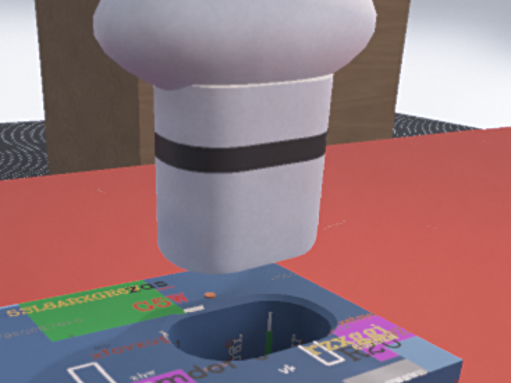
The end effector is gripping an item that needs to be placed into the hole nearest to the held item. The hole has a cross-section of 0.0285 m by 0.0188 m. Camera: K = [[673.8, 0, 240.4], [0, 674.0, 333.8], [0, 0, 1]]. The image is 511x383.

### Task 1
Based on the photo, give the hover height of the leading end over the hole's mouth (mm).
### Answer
11 mm
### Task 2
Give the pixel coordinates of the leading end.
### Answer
(238,245)
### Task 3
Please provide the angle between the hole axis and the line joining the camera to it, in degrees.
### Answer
64.8°
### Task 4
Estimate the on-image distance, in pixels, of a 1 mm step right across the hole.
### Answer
6.0
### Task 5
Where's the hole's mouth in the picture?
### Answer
(251,323)
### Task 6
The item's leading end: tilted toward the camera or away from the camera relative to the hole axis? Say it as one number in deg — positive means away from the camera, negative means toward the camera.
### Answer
4.4
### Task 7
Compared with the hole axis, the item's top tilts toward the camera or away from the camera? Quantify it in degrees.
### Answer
Toward, 4.4°
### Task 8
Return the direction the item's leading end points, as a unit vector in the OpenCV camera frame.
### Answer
[-0.04, 0.86, 0.51]
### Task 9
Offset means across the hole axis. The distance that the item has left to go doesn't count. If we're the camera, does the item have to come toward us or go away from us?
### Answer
toward us
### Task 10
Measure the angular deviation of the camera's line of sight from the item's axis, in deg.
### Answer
66.9°
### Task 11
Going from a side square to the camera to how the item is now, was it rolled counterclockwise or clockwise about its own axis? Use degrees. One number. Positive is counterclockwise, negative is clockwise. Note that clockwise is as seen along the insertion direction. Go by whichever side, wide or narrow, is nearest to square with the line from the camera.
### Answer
34.7
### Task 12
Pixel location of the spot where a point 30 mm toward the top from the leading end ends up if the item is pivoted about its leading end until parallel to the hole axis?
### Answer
(246,54)
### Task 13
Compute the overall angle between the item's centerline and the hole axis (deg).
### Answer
4.4°
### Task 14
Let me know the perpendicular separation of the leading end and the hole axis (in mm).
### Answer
7 mm
